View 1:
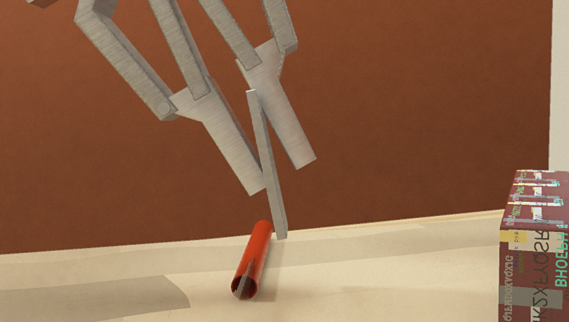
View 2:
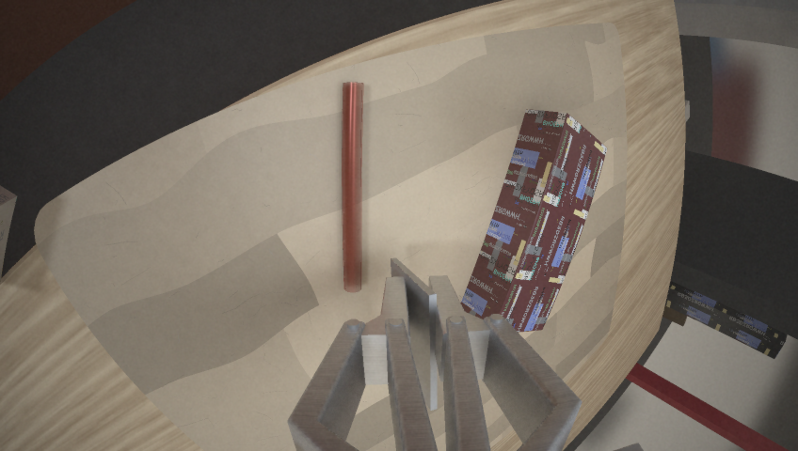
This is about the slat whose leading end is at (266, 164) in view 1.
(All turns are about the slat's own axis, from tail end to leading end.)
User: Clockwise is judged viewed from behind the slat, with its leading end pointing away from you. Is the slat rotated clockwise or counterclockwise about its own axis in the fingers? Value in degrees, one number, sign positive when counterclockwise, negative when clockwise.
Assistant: +17.3

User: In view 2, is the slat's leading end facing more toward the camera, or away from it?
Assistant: away

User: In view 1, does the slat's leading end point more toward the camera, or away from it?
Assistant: toward
